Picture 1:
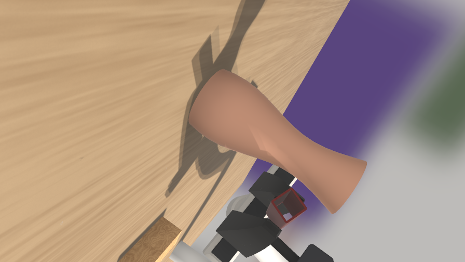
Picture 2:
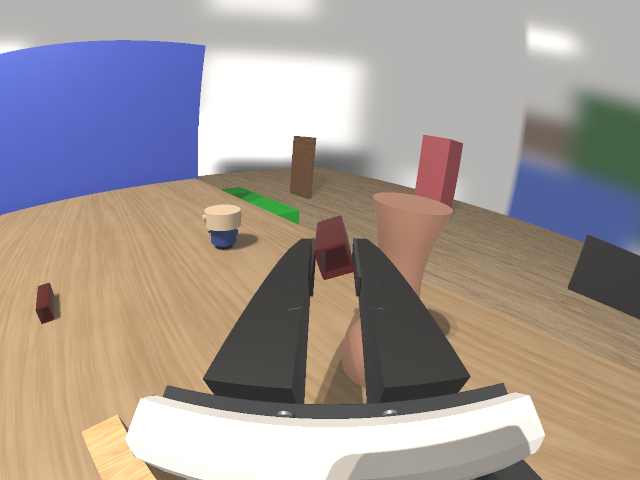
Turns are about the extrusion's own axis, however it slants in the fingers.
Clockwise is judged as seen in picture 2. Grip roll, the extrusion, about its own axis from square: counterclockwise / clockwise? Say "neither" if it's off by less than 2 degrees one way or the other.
counterclockwise
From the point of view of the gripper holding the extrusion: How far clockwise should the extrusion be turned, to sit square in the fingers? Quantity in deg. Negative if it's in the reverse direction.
17
